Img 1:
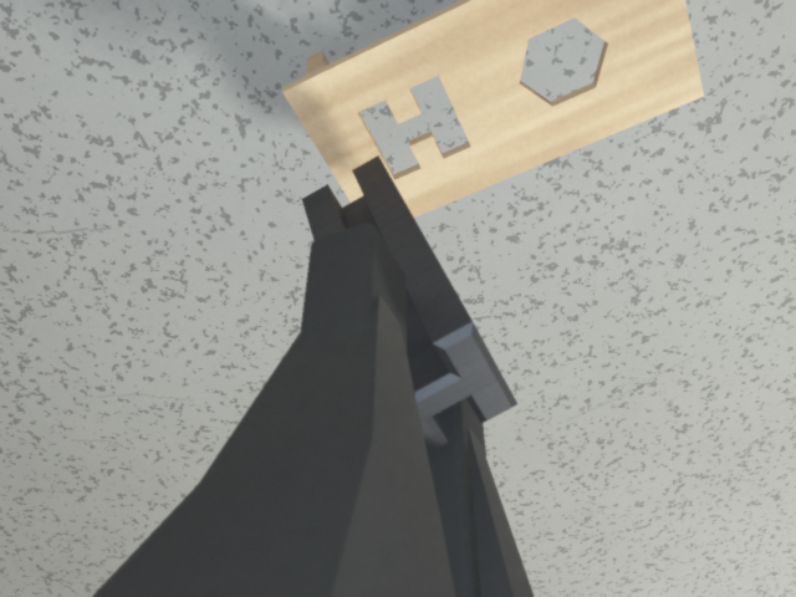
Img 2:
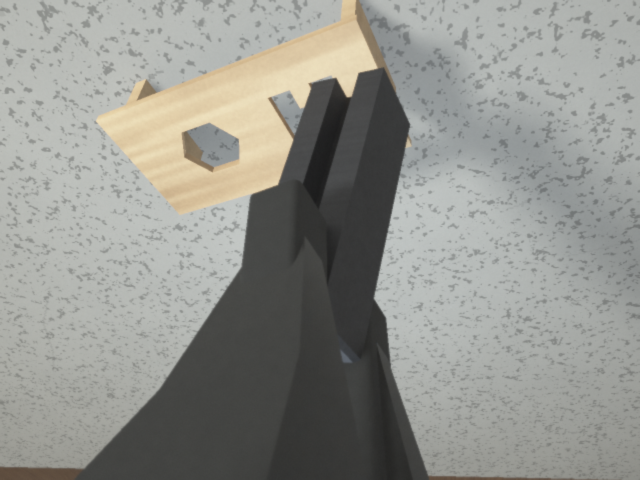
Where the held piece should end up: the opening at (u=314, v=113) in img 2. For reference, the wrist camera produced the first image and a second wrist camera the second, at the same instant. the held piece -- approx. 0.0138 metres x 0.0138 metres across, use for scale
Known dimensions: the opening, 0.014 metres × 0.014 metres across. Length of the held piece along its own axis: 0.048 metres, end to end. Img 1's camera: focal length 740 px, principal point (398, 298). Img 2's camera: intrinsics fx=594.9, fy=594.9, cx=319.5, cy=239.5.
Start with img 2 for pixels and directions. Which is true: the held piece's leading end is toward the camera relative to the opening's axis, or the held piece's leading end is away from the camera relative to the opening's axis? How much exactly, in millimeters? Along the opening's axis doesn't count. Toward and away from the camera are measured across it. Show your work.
Img 2: tip at (363, 100), opening at (314, 113)
Img 1: tip at (359, 209), opening at (415, 130)
Let g be the gap along the axis, d the offset away from img 2's camera, and s the offset to the right in img 2
s ≈ 9.2 mm
In img 2 it looks -3.5 mm out along the axis: 0.61 g + 0.79 d - 0.05 s = -3.5
In img 1 it looks 10.5 mm out along the axis: 0.49 g - 0.85 d - 0.19 s = 10.5
Solving: g = 7.8 mm, d = -9.9 mm
Answer: Toward, 9.9 mm
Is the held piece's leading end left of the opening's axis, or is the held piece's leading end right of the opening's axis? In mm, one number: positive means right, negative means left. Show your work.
Tip at (363, 100), opening at (314, 113)
Gap along the axis ≈ 7.9 mm
Pushed straight in, it lands at (364, 75)
Its miss has a component of 46.7 px right
Scale that way ≈ 5.06 px/mm
Offset = 46.7 / 5.06 = 9.2 mm
Answer: 9.2
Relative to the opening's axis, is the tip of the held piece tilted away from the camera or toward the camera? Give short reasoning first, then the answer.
Tip at (363, 100)
20 mm back along its center line: (339, 185)
If it were straight, that would be at (360, 175)
The difference has a component of 14.2 px away from the camera
At about 4.5 px/mm, that's 14.2 / 4.5 = 3.2 mm
Its rear end leans asin(3.2 / 20) = 9° that way, so its tip points toward the camera
Answer: Toward
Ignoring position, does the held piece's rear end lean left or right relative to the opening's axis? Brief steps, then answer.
Tip at (363, 100)
20 mm back along its center line: (339, 185)
If it were straight, that would be at (360, 175)
The difference has a component of 19.0 px left
At about 6.14 px/mm, that's 19.0 / 6.14 = 3.1 mm
Its rear end leans asin(3.1 / 20) = 9° that way, so its tip points right
Answer: Left
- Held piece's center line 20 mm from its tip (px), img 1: (386, 270)
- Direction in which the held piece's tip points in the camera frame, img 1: [-0.23, -0.53, 0.82]
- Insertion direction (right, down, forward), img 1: [-0.07, -0.66, 0.75]
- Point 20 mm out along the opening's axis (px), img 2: (305, 181)
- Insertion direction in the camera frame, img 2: [0.07, -0.75, 0.65]
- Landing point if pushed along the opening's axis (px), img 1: (357, 182)
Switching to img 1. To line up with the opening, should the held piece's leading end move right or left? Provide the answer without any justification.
Right
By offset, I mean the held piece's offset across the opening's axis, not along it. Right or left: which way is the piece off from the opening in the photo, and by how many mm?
Left, 10.5 mm
